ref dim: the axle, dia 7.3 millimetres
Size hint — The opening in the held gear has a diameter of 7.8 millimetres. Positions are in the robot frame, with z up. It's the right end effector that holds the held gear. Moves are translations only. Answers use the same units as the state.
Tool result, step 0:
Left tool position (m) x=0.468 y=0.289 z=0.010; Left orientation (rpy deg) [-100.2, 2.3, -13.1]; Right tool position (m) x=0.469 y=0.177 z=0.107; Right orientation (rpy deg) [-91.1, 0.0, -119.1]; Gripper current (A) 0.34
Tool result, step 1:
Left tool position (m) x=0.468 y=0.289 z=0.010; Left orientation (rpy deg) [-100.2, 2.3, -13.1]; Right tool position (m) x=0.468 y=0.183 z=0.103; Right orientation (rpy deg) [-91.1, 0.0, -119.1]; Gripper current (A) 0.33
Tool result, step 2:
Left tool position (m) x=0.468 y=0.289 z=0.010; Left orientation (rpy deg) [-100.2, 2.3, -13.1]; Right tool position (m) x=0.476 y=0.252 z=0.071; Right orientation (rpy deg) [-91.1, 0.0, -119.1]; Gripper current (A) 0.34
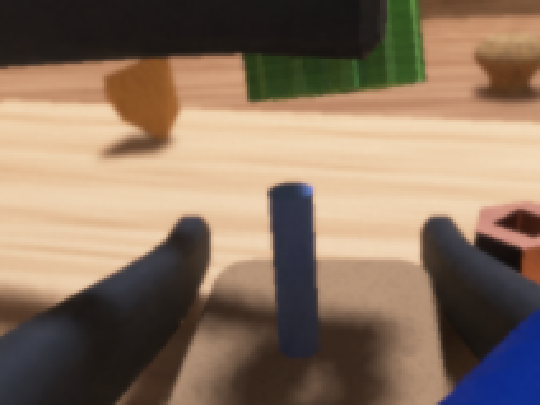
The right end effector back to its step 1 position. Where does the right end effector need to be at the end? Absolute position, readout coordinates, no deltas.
x=0.468 y=0.183 z=0.103
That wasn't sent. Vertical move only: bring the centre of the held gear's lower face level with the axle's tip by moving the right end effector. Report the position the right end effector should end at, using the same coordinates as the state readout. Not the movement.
x=0.476 y=0.252 z=0.057
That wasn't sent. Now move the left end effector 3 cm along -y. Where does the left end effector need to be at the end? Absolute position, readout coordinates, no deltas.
x=0.468 y=0.259 z=0.010
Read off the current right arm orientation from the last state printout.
[-91.1, 0.0, -119.1]
